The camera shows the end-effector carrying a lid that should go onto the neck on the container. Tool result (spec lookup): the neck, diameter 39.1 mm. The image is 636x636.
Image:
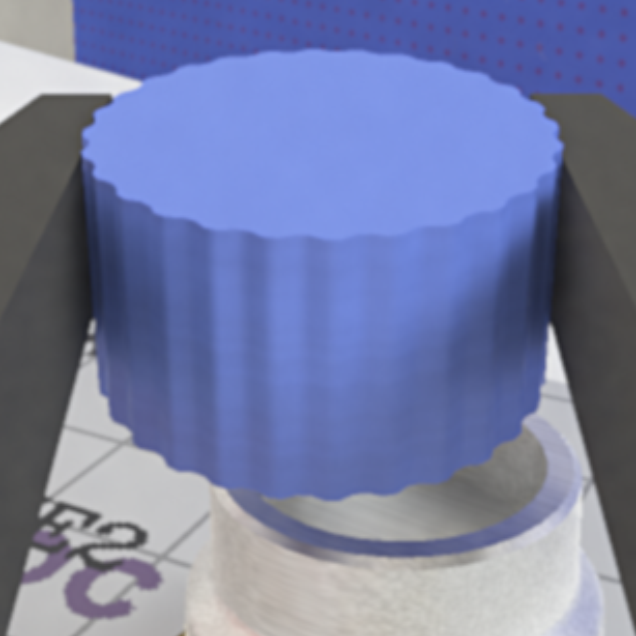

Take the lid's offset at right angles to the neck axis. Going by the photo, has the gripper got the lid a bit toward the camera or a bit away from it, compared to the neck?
A bit toward the camera, 2.0 mm.
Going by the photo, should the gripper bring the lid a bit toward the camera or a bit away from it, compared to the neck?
A bit away from the camera, 2.0 mm.
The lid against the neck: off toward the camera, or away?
toward the camera
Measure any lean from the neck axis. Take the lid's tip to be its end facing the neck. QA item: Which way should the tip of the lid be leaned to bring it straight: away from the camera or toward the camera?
The tip should be leaned 7° toward the camera.
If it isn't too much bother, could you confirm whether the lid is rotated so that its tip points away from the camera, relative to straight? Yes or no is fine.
Yes
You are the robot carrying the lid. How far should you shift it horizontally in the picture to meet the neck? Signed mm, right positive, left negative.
+7.6 mm
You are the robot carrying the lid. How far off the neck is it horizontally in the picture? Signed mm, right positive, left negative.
-7.6 mm
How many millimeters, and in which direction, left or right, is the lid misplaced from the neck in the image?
7.6 mm, left
